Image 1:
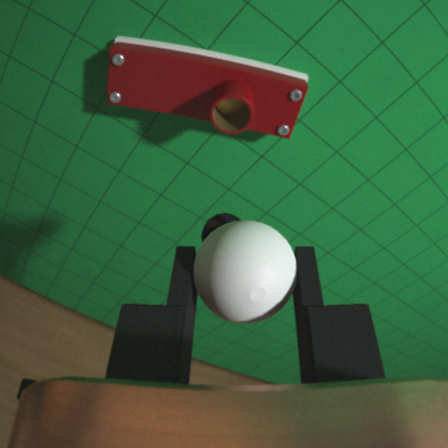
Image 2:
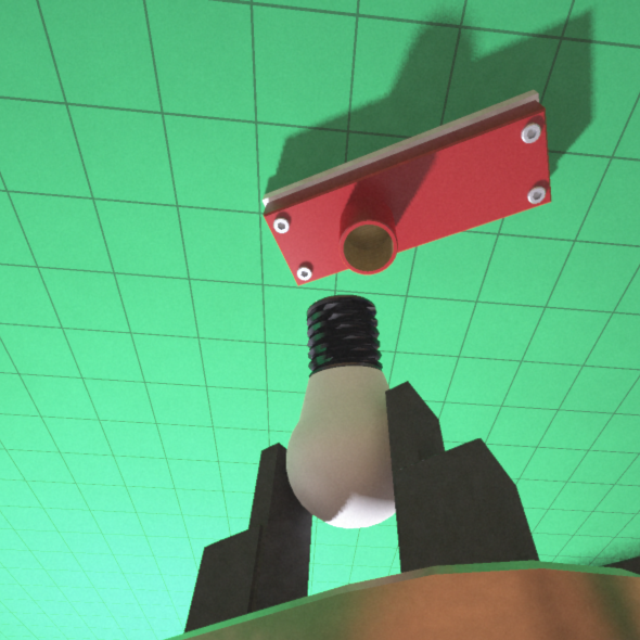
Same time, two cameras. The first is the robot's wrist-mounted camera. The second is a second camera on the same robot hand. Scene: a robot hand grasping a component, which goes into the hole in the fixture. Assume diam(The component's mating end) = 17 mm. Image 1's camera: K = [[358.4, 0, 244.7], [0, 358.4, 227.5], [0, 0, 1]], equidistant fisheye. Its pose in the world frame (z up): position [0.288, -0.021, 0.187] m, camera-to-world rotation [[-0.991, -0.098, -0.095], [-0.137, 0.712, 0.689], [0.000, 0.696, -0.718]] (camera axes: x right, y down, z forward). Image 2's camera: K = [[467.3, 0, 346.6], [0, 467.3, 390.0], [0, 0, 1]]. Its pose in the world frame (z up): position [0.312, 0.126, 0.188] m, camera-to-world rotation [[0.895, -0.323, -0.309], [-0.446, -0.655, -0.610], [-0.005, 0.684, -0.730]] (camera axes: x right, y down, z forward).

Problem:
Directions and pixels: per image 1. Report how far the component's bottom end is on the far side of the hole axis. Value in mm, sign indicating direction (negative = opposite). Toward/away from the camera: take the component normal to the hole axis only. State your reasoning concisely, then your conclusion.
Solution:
Image 1: leading end at (223, 234), hole at (231, 115)
Image 2: leading end at (341, 310), hole at (368, 248)
Let g be the gap along the axis, d the offset away from image 1's camera, and s the offset to the right in image 1
s ≈ 0.0 mm
In image 1 it looks 42.7 mm out along the axis: 0.44 g + 0.9 d = 42.7
In image 2 it looks 13.3 mm out along the axis: 0.44 g - 0.81 d + 0.37 s = 13.3
Solving: g = 61.9 mm, d = 17.2 mm
=> 17.2
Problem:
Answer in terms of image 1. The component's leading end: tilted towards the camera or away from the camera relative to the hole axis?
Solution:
away
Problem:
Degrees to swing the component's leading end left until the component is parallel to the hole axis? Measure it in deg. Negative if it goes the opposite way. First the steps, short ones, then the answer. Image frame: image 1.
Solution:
Leading end at (223, 234)
30 mm back along its center line: (241, 265)
If it were straight, that would be at (220, 303)
The difference has a component of 18.3 px right
At about 3.38 px/mm, that's 18.3 / 3.38 = 5.4 mm
Its tail end leans asin(5.4 / 30) = 10° that way, so its leading end points left
=> -10
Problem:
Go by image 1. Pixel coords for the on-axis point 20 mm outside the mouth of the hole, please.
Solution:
(230, 135)
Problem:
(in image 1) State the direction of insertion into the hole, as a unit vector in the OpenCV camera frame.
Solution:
[0.00, -0.70, 0.72]
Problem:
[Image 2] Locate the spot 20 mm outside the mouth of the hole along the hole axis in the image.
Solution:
(370, 277)
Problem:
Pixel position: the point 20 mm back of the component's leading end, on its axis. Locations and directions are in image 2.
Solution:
(347, 391)
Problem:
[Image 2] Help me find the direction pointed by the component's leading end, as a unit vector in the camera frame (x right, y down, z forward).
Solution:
[-0.07, -0.96, 0.29]
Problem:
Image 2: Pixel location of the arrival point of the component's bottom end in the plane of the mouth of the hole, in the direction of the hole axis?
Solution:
(343, 206)
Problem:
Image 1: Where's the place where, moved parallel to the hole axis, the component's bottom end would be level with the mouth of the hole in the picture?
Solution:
(229, 146)
